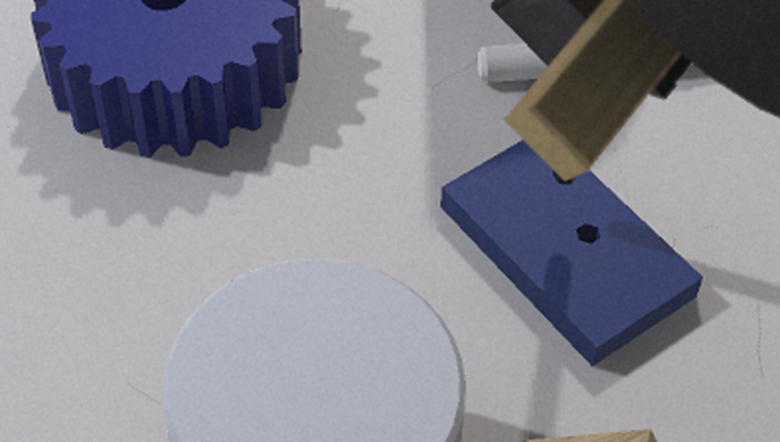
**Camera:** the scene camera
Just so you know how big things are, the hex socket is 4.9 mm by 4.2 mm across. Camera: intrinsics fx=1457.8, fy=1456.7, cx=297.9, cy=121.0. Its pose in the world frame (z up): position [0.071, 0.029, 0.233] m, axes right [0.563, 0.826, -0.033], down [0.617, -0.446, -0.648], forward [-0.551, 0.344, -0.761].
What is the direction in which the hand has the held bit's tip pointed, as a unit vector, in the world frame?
[0.06, 0.11, -0.99]
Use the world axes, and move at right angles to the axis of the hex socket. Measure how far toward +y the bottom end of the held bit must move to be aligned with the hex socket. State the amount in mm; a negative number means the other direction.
1.7
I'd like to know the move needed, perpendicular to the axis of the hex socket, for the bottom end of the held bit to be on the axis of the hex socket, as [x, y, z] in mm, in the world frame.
[6.5, 1.7, 0.0]
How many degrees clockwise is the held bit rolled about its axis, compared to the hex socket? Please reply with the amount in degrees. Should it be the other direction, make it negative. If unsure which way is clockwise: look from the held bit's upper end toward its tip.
-17
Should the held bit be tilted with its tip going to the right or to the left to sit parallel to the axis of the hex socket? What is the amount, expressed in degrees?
Unclear from this view: probably between 16° left and 17° right. I'd look again from closer, or from another side.
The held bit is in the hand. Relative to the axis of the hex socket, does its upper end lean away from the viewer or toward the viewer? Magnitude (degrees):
Hard to tell from this view: probably between 30° toward and 2° away. I'd look again from closer, or from another side.
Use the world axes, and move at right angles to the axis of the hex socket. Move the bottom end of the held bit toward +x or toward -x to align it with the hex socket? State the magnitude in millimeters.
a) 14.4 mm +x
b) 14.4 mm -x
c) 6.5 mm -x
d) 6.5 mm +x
d
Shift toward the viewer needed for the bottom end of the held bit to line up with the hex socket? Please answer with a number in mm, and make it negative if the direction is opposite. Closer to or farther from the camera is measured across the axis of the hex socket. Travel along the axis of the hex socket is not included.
3.0
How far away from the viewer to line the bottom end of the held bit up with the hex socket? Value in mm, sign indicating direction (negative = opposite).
-3.0
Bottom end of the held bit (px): (565, 176)
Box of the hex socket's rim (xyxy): [576, 223, 600, 243]
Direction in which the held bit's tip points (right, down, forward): [0.16, 0.63, 0.76]
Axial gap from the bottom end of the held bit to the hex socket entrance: 12.0 mm
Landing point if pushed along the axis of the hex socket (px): (558, 215)
